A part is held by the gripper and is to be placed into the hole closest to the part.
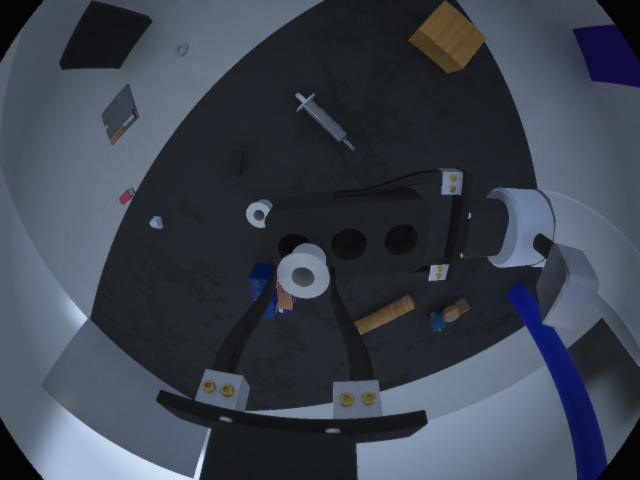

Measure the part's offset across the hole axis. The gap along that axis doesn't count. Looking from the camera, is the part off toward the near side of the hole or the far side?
Far side
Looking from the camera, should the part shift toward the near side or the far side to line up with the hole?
Near side
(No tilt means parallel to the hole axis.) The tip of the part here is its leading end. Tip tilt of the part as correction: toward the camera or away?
As correction, the tip should be tilted 4° toward the camera.
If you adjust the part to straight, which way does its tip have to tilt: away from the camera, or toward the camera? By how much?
Toward the camera, 4 degrees
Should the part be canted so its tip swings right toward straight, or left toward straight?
Left
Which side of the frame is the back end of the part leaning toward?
Left
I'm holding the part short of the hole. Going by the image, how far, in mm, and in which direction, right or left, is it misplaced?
11 mm, right
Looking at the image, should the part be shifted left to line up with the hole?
Yes
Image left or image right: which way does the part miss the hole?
Image right
